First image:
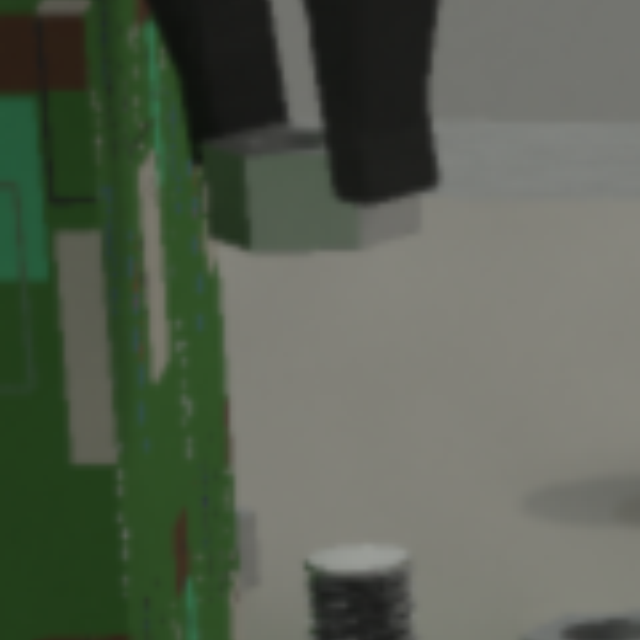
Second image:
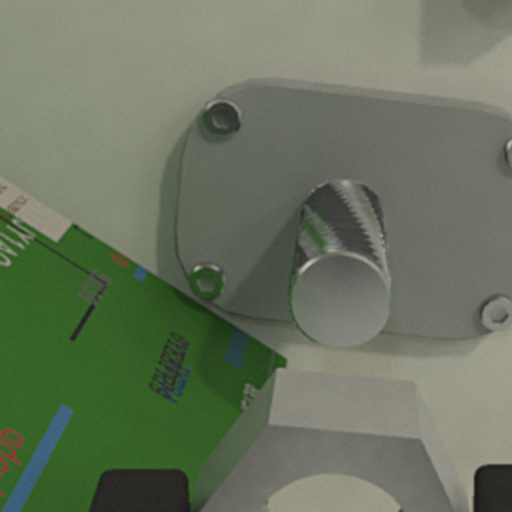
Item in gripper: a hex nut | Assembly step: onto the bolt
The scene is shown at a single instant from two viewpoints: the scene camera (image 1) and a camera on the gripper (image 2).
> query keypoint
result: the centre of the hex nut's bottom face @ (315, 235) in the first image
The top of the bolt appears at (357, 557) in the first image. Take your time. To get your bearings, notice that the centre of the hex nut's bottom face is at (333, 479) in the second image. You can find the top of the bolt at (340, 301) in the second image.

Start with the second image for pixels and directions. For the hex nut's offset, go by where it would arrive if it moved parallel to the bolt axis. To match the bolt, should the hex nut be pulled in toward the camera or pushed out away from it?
Pulled in
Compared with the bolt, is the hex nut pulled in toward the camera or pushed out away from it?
Pushed out
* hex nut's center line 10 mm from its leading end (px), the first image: (308, 141)
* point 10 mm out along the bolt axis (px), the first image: (352, 467)
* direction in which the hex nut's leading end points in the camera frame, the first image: [0.02, 0.97, 0.26]
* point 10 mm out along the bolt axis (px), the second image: (339, 335)
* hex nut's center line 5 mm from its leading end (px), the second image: (332, 511)
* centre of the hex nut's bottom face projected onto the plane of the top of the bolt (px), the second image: (338, 323)
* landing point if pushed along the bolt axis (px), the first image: (335, 561)
